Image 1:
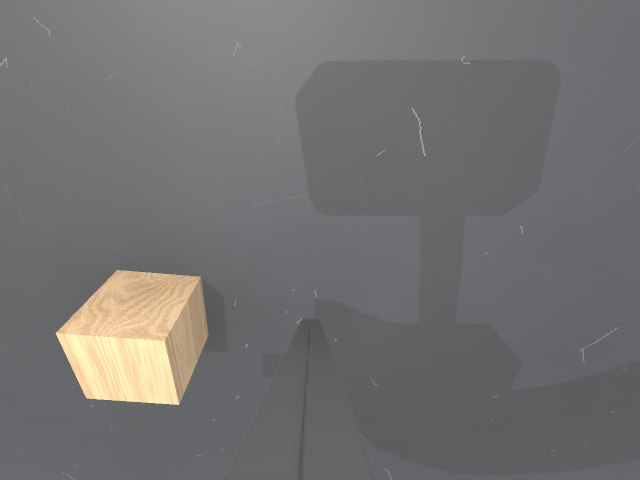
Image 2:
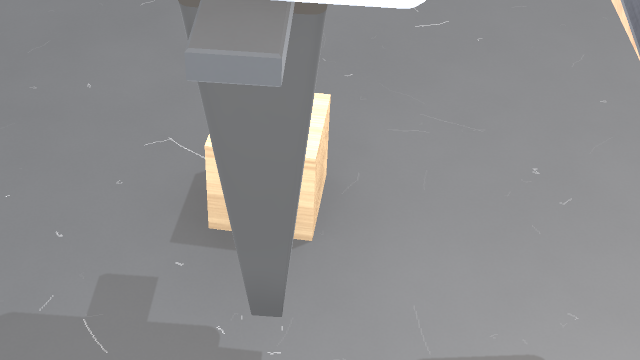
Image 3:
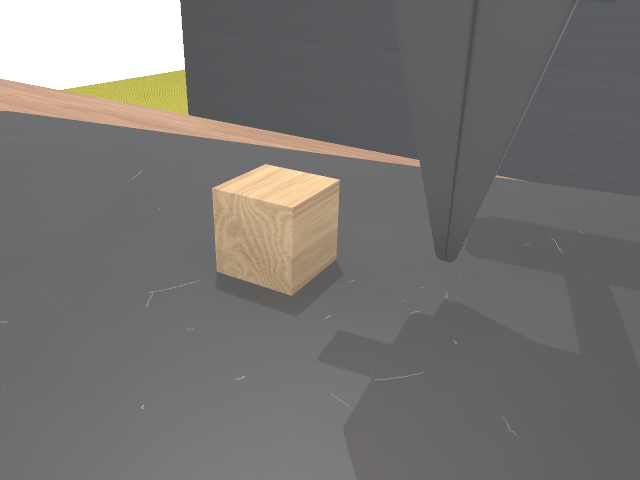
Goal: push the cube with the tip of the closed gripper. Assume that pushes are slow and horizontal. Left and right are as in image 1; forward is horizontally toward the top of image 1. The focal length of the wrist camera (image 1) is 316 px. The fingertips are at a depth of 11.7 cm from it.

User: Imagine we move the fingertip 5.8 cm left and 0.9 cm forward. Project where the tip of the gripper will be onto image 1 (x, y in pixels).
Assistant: (148, 304)

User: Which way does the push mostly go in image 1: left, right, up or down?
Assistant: left

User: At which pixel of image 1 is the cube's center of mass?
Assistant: (146, 334)

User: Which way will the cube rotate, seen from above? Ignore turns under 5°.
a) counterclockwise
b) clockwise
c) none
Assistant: a
